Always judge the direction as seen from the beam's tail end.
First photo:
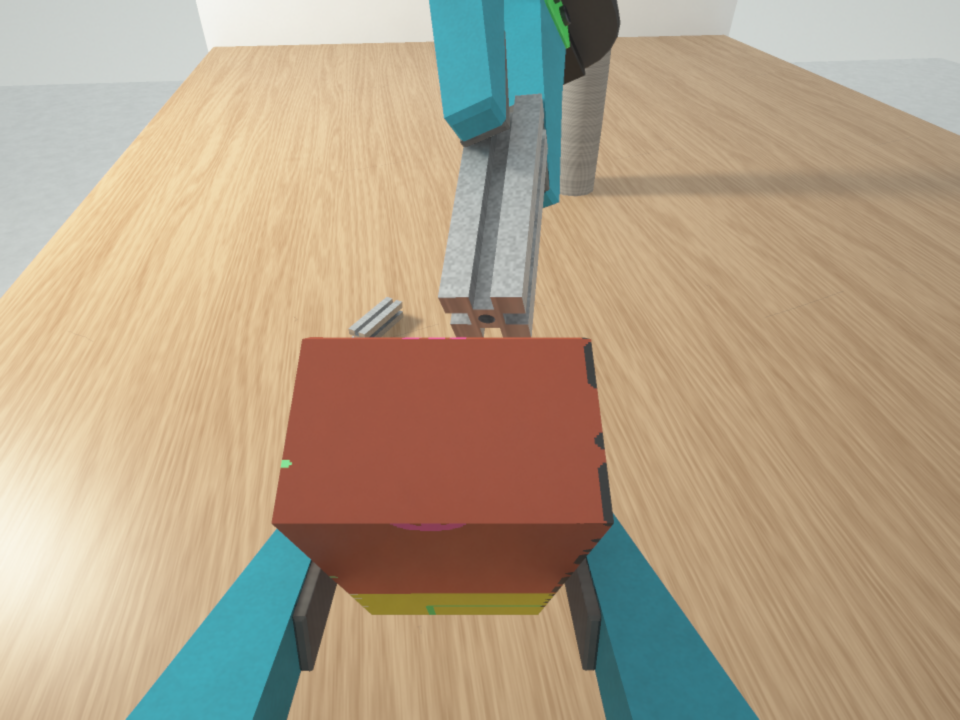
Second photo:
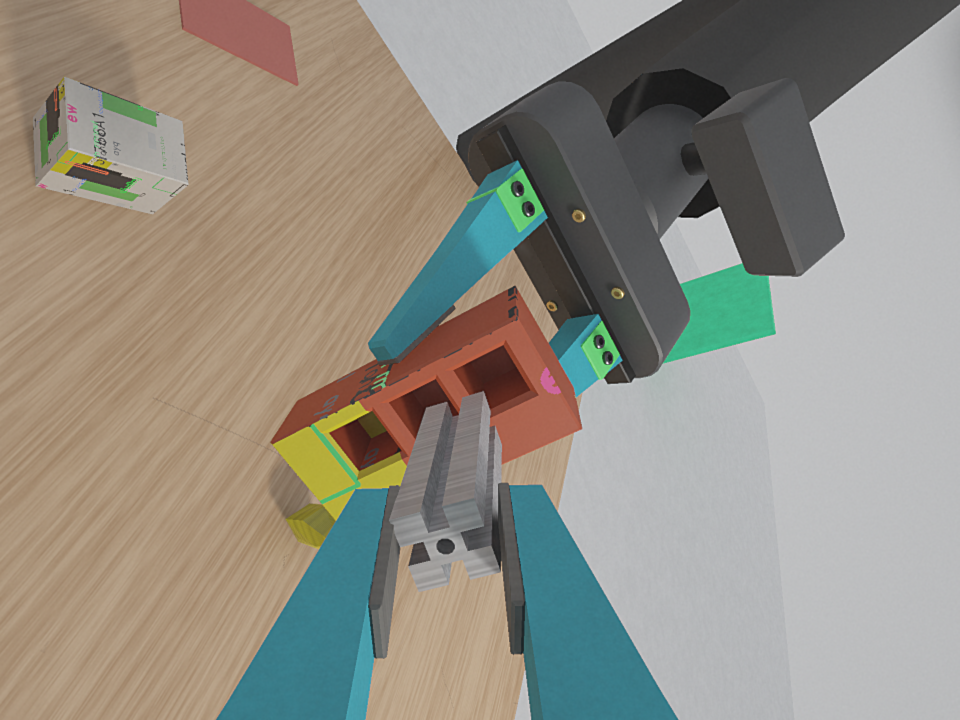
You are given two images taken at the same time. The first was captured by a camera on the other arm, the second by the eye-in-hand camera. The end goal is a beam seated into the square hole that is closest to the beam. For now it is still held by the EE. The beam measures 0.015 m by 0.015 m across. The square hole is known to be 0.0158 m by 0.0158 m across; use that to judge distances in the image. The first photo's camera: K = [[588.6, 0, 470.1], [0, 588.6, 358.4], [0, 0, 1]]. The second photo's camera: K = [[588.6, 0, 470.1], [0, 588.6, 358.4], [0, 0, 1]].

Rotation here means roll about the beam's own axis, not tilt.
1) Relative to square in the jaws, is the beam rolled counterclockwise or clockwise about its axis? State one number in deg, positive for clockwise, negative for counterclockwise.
-17
